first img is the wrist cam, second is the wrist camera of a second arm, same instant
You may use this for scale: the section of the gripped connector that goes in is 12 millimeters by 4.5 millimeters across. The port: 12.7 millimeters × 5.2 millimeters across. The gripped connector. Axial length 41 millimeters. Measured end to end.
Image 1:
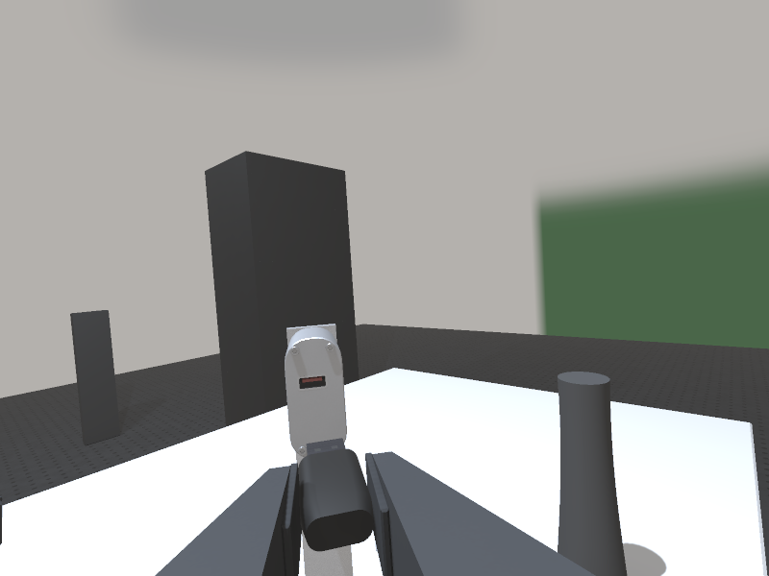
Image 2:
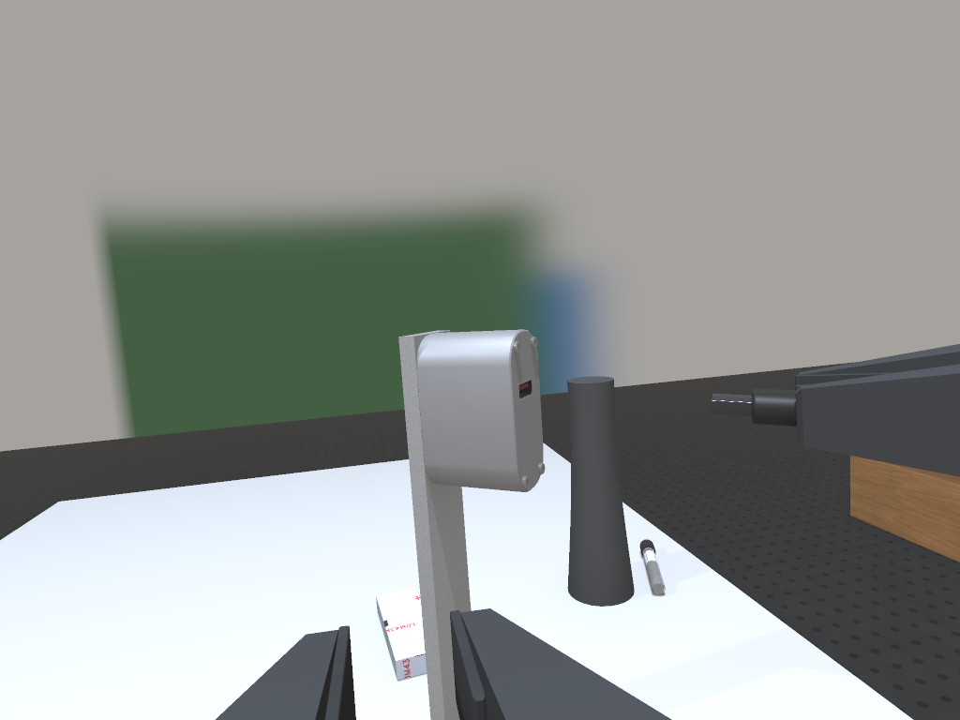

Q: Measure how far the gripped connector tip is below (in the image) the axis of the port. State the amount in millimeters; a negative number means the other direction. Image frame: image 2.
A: 4.1
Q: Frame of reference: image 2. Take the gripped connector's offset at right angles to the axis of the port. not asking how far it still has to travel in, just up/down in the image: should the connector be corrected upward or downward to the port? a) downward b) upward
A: b
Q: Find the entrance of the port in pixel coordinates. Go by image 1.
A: (312, 382)
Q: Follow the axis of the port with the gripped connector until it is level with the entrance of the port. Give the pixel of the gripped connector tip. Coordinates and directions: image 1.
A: (319, 391)
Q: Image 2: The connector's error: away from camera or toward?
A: Away from the camera.
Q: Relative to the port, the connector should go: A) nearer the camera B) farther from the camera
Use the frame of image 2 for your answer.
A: A
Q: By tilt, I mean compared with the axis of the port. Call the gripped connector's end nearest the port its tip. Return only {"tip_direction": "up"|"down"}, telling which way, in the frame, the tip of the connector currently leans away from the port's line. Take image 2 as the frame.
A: {"tip_direction": "up"}
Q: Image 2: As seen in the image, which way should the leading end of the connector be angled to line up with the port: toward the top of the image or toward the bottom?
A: bottom
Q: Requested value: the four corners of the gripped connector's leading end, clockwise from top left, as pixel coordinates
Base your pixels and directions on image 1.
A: (306, 443), (342, 437), (343, 450), (307, 456)
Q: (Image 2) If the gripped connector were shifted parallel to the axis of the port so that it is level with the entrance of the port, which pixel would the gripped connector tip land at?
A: (529, 400)
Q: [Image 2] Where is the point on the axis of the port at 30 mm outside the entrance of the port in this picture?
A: (606, 390)
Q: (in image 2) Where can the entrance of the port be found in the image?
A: (525, 389)
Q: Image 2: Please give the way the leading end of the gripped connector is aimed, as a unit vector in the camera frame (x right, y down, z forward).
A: [-0.92, -0.03, 0.40]
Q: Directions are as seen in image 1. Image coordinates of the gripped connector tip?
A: (325, 446)
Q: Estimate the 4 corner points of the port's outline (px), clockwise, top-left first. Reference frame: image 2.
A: (518, 385), (531, 379), (532, 393), (519, 399)
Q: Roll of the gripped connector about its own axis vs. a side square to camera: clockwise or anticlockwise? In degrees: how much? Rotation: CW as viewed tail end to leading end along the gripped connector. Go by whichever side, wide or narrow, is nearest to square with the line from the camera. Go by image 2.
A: anticlockwise, 11°
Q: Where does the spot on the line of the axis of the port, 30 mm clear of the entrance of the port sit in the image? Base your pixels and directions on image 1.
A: (313, 401)
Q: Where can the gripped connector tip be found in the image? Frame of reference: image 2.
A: (711, 403)
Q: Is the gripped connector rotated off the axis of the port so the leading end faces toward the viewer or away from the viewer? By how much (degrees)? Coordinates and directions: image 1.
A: toward, 3°
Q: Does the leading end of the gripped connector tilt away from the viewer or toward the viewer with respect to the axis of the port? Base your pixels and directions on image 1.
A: toward
